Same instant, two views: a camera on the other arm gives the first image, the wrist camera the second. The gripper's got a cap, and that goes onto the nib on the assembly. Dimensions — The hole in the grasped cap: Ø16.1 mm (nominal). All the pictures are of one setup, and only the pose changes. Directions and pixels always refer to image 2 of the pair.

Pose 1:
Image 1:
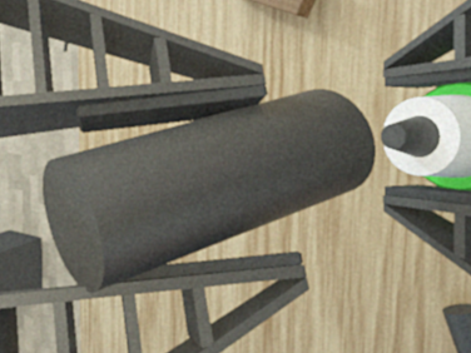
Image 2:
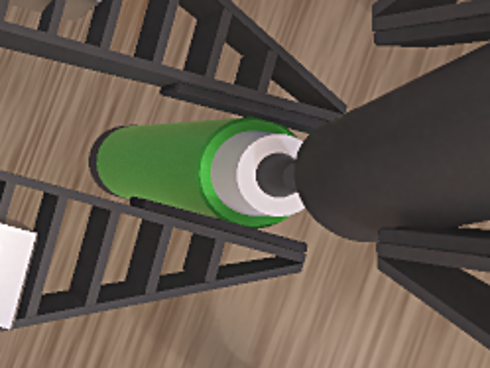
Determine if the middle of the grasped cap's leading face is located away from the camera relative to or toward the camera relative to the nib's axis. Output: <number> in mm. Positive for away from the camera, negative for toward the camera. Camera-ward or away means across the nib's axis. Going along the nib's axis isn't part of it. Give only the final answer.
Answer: 2.4
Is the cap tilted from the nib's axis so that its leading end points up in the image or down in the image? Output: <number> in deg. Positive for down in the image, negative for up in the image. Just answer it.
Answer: 13
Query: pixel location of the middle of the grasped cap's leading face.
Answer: (358, 179)
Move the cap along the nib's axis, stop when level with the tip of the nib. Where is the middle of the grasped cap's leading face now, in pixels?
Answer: (312, 175)
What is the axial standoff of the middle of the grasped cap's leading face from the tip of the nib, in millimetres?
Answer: 13.1 mm

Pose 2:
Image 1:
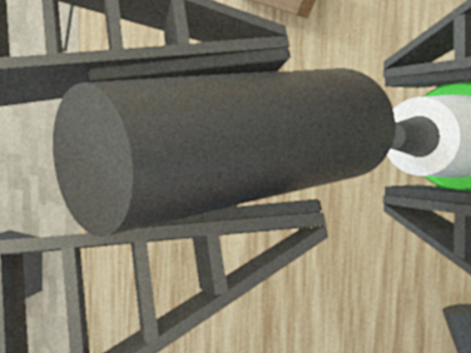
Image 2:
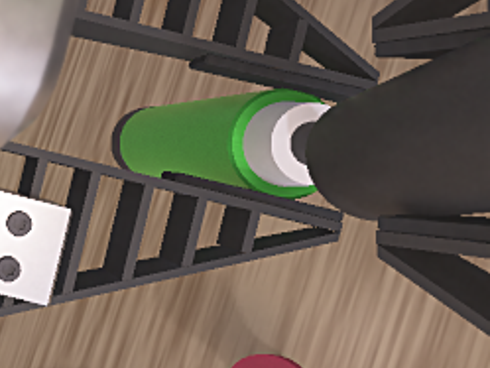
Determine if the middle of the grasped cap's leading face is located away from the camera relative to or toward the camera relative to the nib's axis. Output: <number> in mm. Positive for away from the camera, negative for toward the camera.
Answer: -1.0
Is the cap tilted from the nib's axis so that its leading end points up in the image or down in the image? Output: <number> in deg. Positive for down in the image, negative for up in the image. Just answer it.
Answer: 8
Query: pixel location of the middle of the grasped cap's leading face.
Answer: (373, 157)
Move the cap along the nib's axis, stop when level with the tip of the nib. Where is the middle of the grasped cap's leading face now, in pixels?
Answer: (327, 156)
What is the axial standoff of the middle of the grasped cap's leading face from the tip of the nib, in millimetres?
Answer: 13.0 mm
